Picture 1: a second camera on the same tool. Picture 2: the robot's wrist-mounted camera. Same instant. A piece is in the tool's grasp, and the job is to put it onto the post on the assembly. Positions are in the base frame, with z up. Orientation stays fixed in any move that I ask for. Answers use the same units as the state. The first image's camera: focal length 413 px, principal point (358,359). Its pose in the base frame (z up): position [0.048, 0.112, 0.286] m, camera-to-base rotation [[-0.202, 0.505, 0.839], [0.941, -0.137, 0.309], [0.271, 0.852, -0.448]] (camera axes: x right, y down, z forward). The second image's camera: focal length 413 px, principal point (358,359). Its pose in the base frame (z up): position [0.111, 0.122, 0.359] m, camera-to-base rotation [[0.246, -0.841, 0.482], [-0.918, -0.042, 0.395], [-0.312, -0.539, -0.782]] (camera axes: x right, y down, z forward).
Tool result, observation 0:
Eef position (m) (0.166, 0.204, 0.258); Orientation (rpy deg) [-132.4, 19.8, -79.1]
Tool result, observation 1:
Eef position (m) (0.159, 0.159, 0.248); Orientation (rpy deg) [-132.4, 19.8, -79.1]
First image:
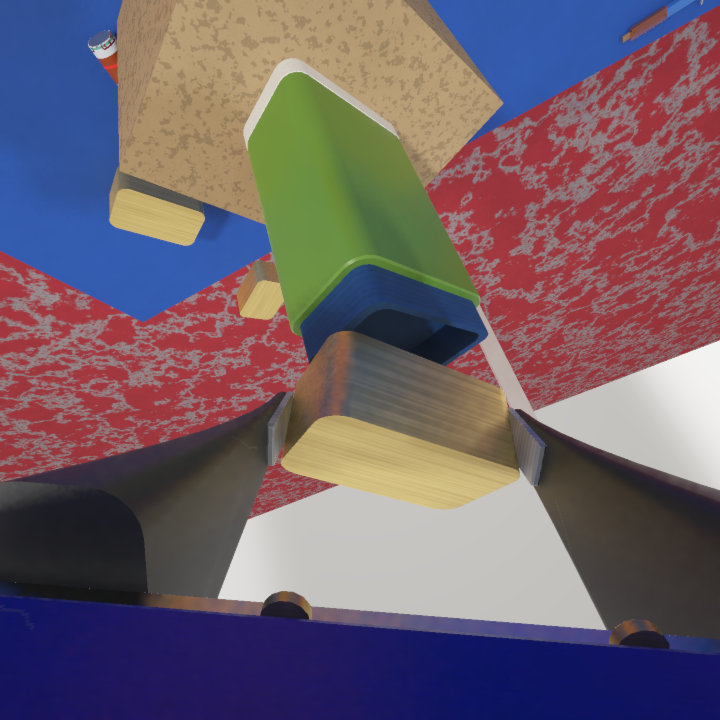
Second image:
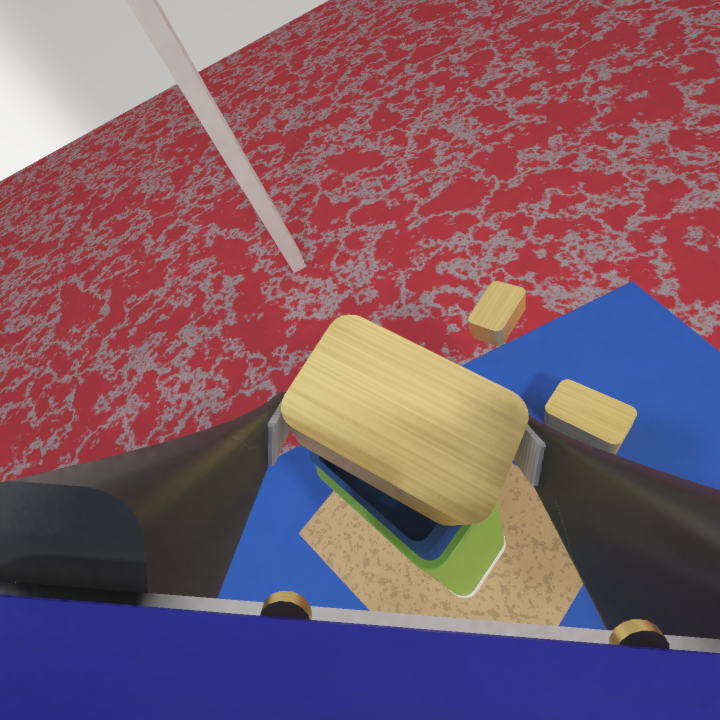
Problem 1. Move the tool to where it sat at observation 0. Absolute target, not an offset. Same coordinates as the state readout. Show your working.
Now at (0.159, 0.159, 0.248)
Move by (0.007, 0.045, 0.010)
x: 0.159 + 0.007 = 0.166
y: 0.159 + 0.045 = 0.204
z: 0.248 + 0.010 = 0.258
So: (0.166, 0.204, 0.258)
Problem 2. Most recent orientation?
[-132.4, 19.8, -79.1]
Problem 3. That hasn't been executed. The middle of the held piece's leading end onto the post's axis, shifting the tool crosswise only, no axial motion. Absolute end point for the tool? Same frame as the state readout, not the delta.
(0.153, 0.163, 0.248)
